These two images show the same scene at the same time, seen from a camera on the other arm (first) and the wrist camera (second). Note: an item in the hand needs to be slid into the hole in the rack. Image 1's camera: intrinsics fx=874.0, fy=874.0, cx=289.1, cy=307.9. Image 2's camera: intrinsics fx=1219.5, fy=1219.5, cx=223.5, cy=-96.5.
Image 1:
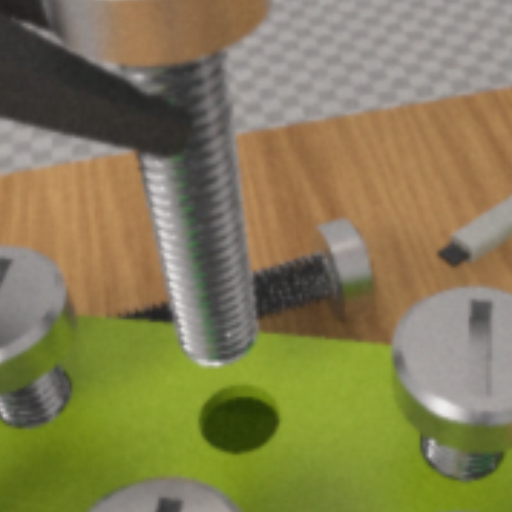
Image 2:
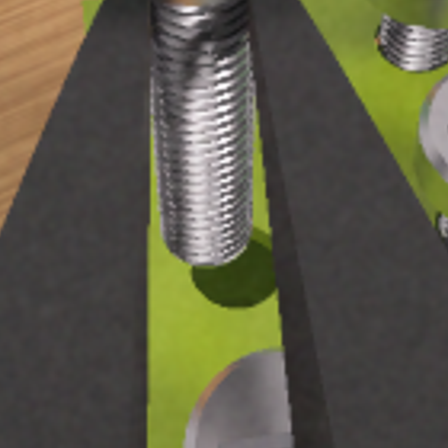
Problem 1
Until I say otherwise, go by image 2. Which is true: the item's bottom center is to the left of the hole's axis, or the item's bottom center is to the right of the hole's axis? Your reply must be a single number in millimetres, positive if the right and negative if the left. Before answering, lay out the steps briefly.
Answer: Bottom at (206,227), hole at (236,264)
Gap along the axis ≈ 19.9 mm
Pushed straight in, it lands at (207,286)
Its miss has a component of 29.4 px to the left
Scale that way ≈ 5.49 px/mm
Offset = 29.4 / 5.49 = 5.4 mm
Answer: -5.4
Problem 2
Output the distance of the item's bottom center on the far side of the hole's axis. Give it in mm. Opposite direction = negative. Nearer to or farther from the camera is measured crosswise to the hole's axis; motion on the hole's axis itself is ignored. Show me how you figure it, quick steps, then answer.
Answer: Image 2: bottom at (206,227), hole at (236,264)
Image 1: bottom at (218,336), hole at (239,418)
Let g be the gap along the axis, d the offset away from image 2's camera, and s the offset to the right in image 2
s ≈ -5.3 mm
In image 2 it looks 5.9 mm out along the axis: 0.49 g + 0.87 d + 0.02 s = 5.9
In image 1 it looks 16.6 mm out along the axis: 0.55 g - 0.42 d - 0.73 s = 16.6
Solving: g = 19.9 mm, d = -4.3 mm
Answer: -4.3
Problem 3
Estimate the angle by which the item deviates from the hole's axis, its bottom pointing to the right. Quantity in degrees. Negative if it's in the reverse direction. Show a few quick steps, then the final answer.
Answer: Bottom at (206,227)
50 mm back along its center line: (200,35)
If it were straight, that would be at (204,39)
The difference has a component of 4.6 px to the left
At about 7.09 px/mm, that's 4.6 / 7.09 = 0.6 mm
Its upper end leans asin(0.6 / 50) = 1° that way, so its bottom points to the right
Answer: +1
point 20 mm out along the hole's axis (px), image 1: (228,362)
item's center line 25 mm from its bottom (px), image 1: (203,249)
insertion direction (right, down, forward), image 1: [0.06, 0.64, 0.77]
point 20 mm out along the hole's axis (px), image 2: (238,205)
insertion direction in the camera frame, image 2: [0.00, 0.72, 0.70]
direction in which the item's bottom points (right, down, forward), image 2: [0.01, 0.73, 0.69]
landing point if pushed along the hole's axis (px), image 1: (229,393)
